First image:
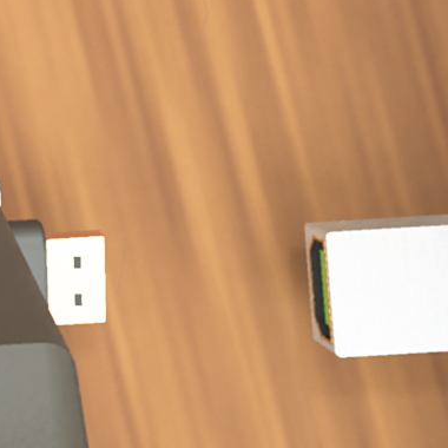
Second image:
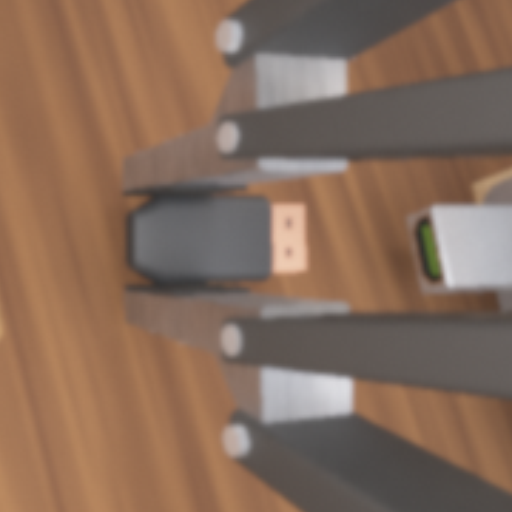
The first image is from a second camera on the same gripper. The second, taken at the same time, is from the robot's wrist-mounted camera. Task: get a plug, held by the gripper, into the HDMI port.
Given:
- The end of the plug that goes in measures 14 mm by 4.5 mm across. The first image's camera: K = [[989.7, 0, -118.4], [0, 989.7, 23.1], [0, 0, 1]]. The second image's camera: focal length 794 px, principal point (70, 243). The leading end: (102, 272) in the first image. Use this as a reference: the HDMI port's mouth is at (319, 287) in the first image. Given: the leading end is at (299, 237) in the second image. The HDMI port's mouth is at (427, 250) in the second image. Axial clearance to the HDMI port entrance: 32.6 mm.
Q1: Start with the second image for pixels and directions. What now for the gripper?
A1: Roll the plug 14° counterclockwise, as seen from its tail end. Move the plug 3 mm down in the image and 2 mm towards the camera. Then slide it straight in.
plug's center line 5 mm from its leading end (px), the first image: (70, 274)
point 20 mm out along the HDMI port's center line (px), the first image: (188, 295)
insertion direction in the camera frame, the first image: [1.00, -0.06, -0.01]
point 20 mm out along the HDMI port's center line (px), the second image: (355, 252)
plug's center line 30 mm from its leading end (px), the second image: (174, 239)
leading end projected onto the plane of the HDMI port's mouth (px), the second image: (418, 235)
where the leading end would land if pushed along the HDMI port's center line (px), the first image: (313, 260)
